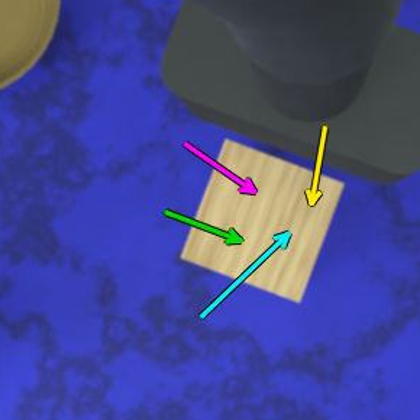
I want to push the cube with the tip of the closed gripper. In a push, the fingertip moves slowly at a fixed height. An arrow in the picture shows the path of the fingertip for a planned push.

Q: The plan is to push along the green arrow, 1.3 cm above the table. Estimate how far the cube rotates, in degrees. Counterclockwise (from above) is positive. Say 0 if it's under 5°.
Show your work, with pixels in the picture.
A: The push goes from (166, 212) to (240, 240).
In the picture, it goes mostly right.
The center of mass is at (267, 221).
The push's line passes below the center of mass.
Pushing right, below the center of mass, turns it counterclockwise.
Answer: 11
